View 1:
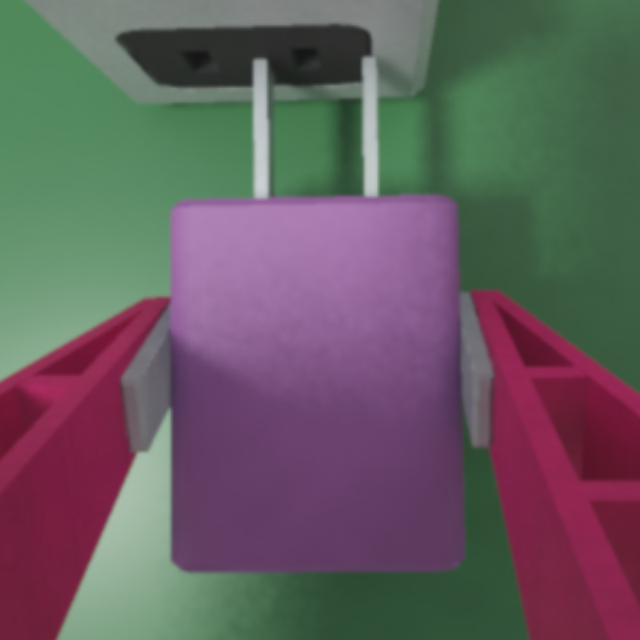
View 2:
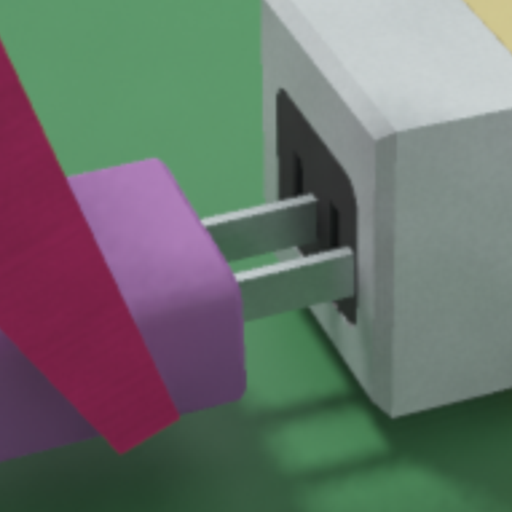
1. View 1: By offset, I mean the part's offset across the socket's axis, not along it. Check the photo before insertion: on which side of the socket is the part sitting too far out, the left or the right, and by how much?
The right, 7 mm
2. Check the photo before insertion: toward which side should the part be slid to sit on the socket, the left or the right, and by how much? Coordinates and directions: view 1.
The left, 7 mm
